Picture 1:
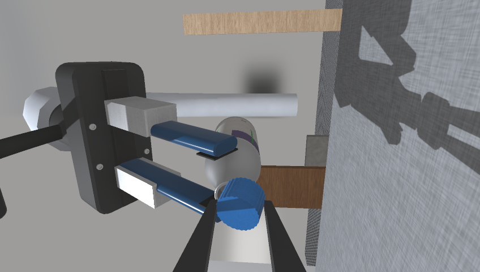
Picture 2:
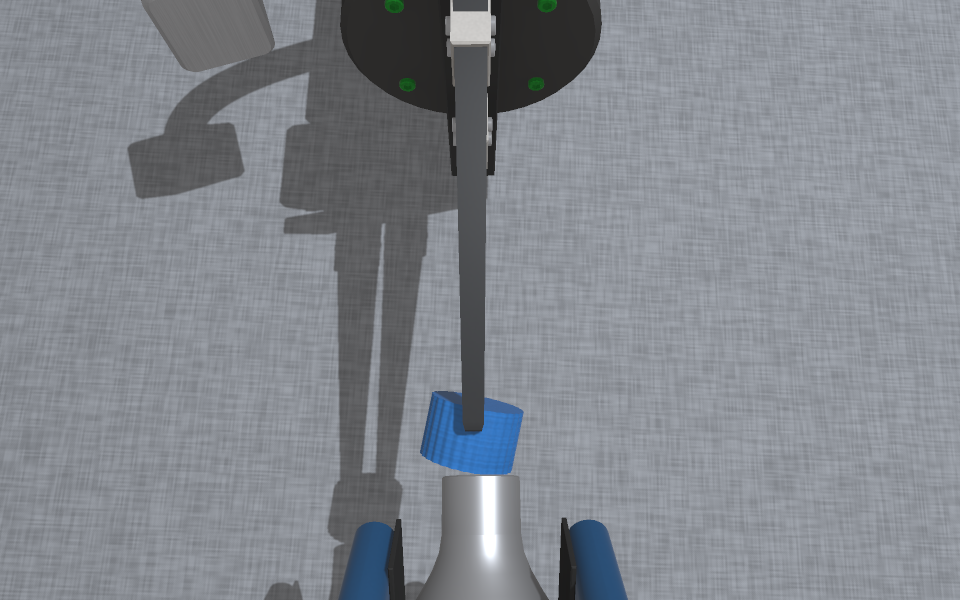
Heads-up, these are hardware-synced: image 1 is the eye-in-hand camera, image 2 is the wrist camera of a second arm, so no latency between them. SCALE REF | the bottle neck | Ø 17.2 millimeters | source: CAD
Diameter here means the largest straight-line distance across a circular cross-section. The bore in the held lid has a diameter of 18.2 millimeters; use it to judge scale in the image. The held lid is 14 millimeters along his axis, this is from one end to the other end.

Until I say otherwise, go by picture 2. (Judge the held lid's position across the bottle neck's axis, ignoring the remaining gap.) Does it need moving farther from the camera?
No.

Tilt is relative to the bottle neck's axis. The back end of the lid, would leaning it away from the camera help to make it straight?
Yes

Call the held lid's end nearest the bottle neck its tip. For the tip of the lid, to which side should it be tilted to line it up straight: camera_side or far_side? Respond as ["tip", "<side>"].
["tip", "camera_side"]

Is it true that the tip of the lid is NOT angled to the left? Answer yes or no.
no
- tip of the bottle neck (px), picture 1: (230, 195)
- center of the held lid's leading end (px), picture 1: (245, 194)
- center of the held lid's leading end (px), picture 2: (465, 460)
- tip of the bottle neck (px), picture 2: (480, 476)
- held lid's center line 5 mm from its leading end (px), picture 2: (470, 439)
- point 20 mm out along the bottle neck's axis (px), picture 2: (480, 386)
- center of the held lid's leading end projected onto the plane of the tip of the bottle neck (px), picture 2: (465, 478)
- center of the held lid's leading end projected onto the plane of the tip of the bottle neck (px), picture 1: (245, 190)

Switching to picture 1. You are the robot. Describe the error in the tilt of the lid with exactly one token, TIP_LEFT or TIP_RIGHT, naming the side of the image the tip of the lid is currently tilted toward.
TIP_RIGHT

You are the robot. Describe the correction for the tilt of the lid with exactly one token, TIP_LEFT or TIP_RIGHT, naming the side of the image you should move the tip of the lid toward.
TIP_LEFT
